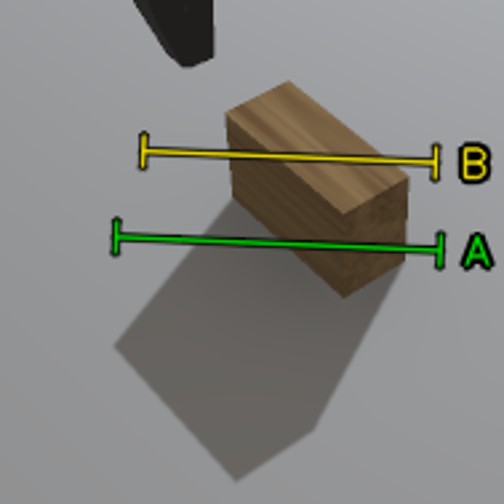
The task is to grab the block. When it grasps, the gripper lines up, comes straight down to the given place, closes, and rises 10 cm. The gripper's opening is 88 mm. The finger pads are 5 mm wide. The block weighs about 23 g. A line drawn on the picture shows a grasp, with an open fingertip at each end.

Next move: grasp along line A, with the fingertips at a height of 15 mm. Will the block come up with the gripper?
No
